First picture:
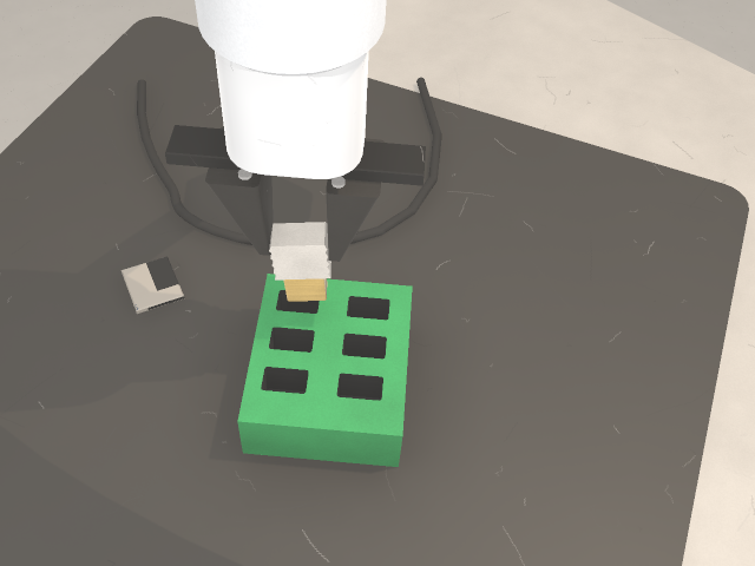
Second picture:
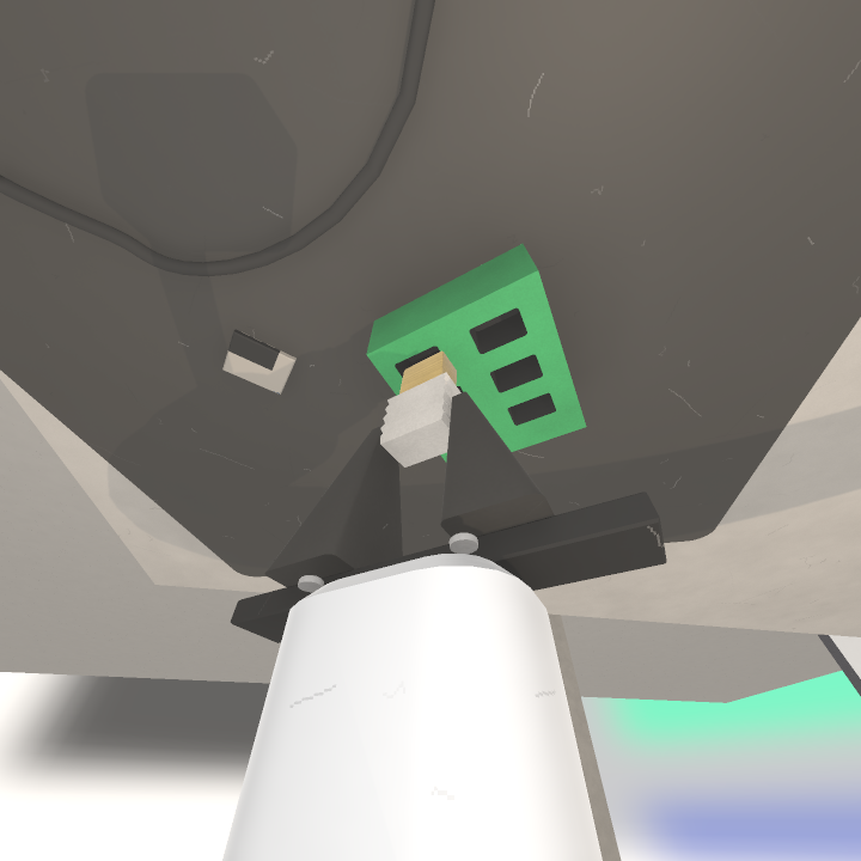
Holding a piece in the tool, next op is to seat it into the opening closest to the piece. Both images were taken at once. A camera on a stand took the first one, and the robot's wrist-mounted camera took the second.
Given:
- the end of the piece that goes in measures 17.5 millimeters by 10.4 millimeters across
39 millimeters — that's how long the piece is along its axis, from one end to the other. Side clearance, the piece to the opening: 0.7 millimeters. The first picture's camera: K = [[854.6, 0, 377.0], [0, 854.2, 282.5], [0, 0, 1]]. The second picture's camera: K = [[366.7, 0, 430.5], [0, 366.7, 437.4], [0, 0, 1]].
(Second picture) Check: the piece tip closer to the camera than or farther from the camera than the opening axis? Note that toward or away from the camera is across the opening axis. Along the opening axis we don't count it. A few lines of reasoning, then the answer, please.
The second picture: leading end at [430, 369], opening at [421, 366]
The first picture: leading end at [307, 292], opening at [298, 301]
Let g be the gap along the axis, d the offset away from the second picture's camera, and s the offset to the right in the second picture
s ≈ 3.3 mm
In the second picture it looks 1.1 mm out along the axis: 0.55 g + 0.84 d - 0.02 s = 1.1
In the first picture it looks 4.0 mm out along the axis: 0.61 g - 0.62 d - 0.5 s = 4.0
Solving: g = 6.4 mm, d = -2.8 mm
=> closer
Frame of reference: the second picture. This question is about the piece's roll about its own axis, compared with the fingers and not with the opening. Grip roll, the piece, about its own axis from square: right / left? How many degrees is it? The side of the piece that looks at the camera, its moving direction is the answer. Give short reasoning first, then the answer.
Across its leading end, its midline runs from [412, 378] to [449, 360]
Square in the fingers, that would run from [411, 377] to [450, 362]
So it's rolled about 5° left
=> 5° left
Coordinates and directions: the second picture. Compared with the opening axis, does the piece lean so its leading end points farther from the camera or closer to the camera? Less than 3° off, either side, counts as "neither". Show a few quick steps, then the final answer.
If it were straight, the piece would be seen about 34° from end-on
It's seen about 36° from end-on
Its back end leans 36 - 34 = 2° farther from the camera, so its leading end points closer to the camera
=> neither
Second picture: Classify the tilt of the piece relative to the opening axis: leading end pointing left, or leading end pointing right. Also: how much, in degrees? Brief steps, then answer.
Leading end at [430, 369]
30 mm back along its center line: [424, 425]
If it were straight, that would be at [430, 422]
The difference has a component of 6.6 px left
At about 3.11 px/mm, that's 6.6 / 3.11 = 2.1 mm
Its back end leans asin(2.1 / 30) = 4° that way, so its leading end points right
=> 4° right
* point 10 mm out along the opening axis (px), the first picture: [297, 288]
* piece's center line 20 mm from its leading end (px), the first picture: [303, 263]
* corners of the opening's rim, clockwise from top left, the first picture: [279, 289], [320, 293], [317, 314], [275, 310]
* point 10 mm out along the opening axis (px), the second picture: [421, 381]
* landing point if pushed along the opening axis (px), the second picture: [430, 360]
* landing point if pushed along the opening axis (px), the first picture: [307, 300]
